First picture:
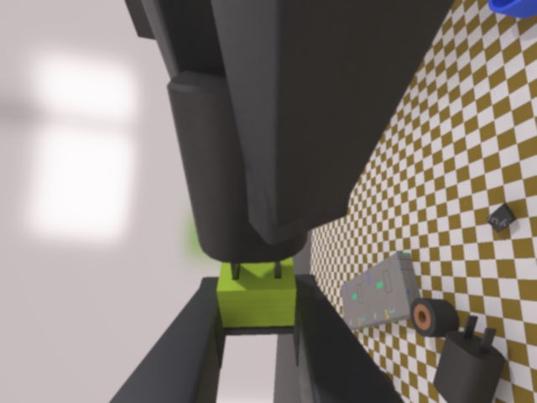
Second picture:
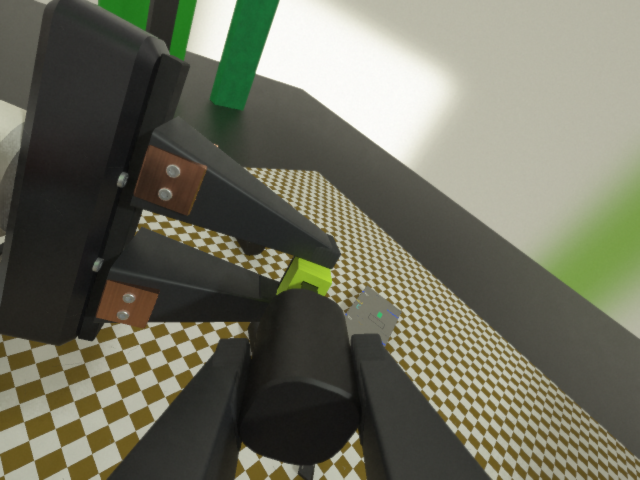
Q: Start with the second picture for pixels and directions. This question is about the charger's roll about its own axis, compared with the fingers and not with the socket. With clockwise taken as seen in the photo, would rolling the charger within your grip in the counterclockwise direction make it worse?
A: No
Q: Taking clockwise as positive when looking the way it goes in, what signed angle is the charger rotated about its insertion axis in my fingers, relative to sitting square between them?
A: 28°
